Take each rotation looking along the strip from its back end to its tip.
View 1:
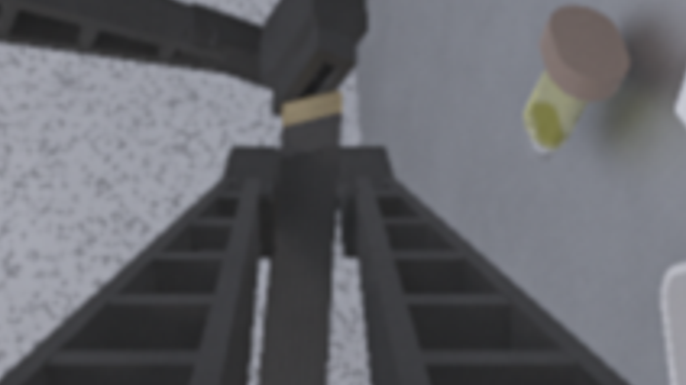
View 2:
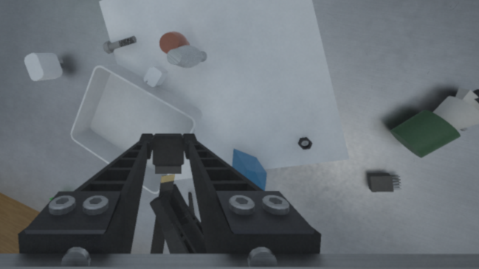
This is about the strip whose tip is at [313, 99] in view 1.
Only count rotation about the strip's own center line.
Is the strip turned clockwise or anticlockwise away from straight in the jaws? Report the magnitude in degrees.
Anticlockwise, 27°
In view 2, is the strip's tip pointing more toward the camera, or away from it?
Toward
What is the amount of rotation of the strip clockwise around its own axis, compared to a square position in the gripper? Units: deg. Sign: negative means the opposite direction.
-27
